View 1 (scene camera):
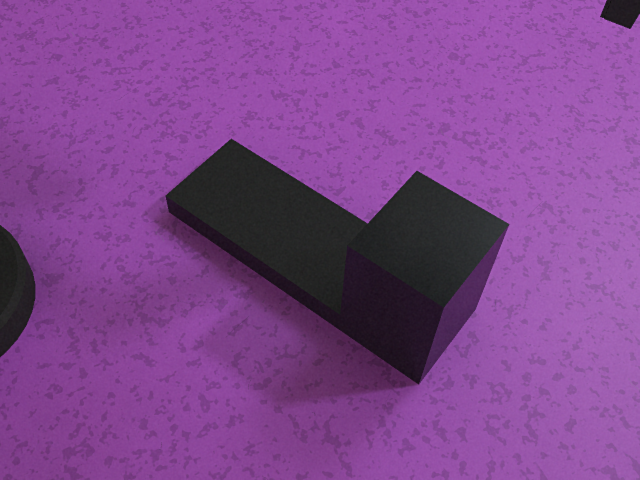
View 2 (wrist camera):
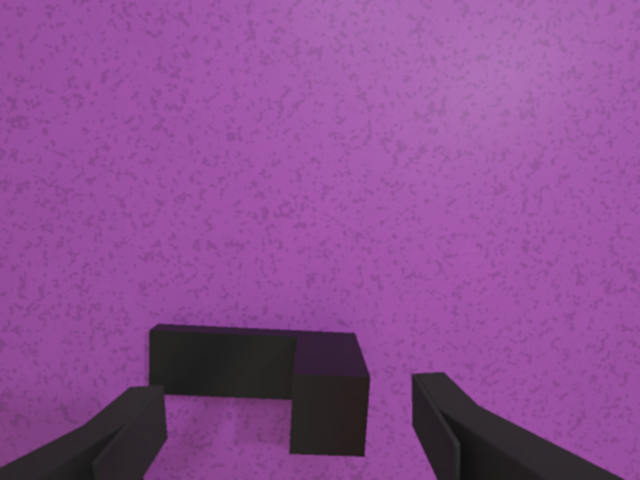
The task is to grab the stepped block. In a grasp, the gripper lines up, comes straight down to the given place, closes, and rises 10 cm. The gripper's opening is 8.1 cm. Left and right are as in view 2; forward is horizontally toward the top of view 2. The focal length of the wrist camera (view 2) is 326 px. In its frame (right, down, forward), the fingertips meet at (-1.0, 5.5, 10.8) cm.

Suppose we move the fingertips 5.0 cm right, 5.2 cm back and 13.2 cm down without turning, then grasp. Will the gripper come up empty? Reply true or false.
true
